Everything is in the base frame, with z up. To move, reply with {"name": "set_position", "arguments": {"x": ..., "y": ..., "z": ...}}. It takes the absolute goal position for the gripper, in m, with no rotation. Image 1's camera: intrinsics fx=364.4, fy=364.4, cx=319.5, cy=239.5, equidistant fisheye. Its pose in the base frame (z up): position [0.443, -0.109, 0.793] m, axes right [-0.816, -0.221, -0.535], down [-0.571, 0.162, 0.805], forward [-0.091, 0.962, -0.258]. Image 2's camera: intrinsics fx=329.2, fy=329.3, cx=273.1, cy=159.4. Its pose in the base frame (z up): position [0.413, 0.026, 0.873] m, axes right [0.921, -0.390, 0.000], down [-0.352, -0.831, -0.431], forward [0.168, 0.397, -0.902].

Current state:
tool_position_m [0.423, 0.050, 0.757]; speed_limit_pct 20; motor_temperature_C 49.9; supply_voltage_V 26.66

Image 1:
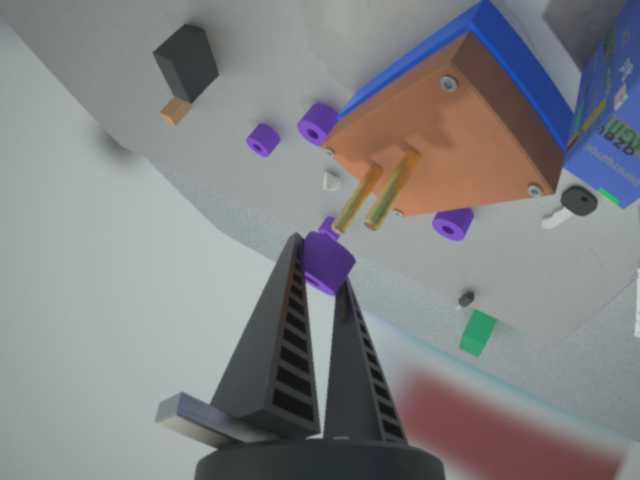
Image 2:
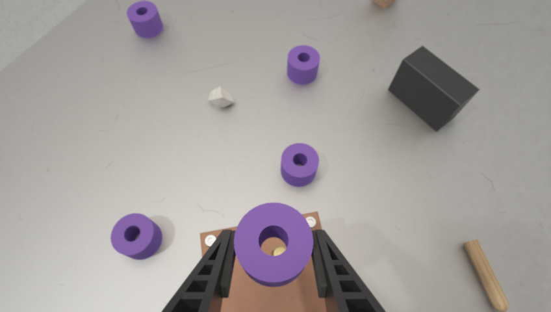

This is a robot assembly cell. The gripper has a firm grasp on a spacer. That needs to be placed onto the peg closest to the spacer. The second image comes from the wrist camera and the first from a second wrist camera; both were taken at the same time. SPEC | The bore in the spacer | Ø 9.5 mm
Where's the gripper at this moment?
[0.423, 0.050, 0.757]
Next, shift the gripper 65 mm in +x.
{"name": "set_position", "arguments": {"x": 0.488, "y": 0.050, "z": 0.757}}
